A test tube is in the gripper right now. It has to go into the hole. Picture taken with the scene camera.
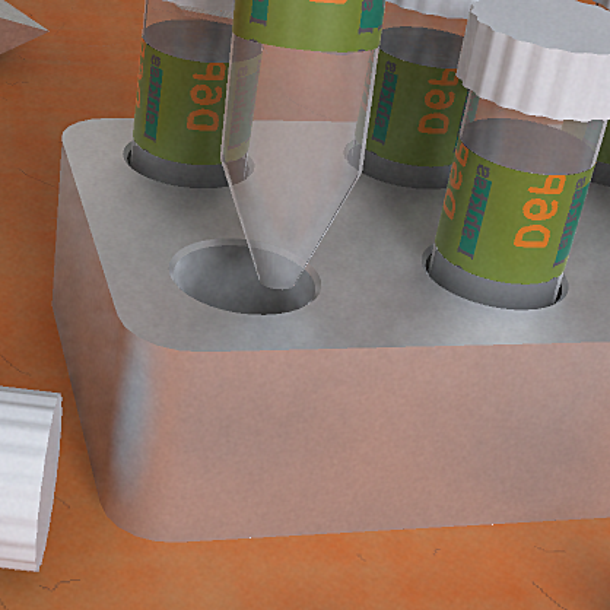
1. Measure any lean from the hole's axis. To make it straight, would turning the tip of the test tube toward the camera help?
No
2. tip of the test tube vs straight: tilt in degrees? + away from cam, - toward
-10°
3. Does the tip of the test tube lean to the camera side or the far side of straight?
It leans to the camera side, by 10°.
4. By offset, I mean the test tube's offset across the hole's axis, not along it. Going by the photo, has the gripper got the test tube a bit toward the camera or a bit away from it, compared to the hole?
A bit toward the camera, 4.0 mm.
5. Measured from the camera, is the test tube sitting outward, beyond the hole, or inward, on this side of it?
Inward
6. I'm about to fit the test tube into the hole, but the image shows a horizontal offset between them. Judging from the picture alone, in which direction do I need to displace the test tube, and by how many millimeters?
Left, 5.0 mm.
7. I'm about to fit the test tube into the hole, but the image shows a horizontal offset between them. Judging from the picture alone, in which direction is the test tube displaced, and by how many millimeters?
Right, 5.0 mm.
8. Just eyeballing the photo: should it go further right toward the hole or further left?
It should go further left.
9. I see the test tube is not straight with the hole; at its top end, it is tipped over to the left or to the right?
It is tipped to the left.
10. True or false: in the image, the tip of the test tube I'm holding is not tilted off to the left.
True
